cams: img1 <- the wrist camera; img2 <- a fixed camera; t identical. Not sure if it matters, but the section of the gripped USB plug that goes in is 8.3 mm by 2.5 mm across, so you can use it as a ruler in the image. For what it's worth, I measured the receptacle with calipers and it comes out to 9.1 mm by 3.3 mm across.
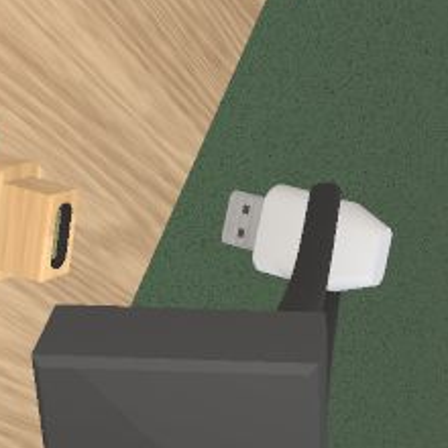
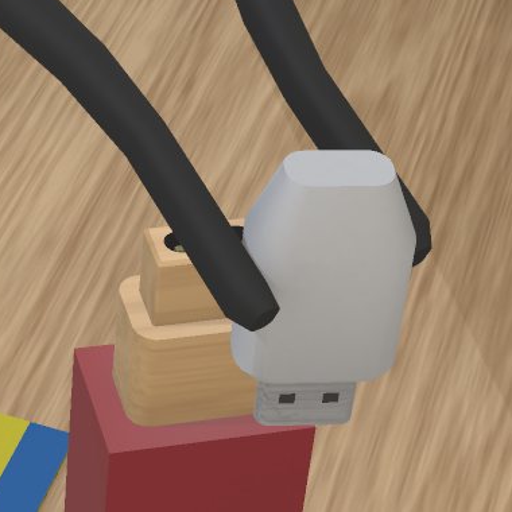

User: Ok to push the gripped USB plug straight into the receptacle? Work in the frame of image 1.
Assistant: No. Turn the gripped USB plug 8° anticlockwise, as seen from its tail end. Shift the gripped USB plug 8.9 mm toward the bottom of the picture and 31.2 mm toward the viewer. Then slide it straight in.
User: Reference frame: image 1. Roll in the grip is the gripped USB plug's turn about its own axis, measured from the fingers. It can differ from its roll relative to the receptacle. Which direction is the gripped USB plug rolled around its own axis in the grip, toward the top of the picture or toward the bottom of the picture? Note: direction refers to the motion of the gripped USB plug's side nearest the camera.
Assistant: Up
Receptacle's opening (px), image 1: [61, 235]
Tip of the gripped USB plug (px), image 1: [228, 216]
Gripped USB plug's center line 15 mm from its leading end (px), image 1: [314, 239]
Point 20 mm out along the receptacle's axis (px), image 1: [190, 273]
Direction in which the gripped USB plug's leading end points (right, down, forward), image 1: [-0.92, -0.18, 0.35]
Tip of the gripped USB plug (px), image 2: [301, 416]
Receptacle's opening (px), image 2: [208, 238]
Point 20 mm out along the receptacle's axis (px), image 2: [226, 70]
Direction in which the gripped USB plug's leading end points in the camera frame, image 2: [-0.04, 0.81, 0.59]
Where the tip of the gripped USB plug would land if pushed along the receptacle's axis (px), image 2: [293, 474]
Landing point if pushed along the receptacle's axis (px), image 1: [191, 206]
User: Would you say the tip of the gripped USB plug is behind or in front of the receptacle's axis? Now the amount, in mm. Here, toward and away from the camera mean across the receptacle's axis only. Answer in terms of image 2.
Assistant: 30.8 mm in front
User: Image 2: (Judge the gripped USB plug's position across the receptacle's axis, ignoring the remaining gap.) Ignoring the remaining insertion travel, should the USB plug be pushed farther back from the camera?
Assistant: Yes.
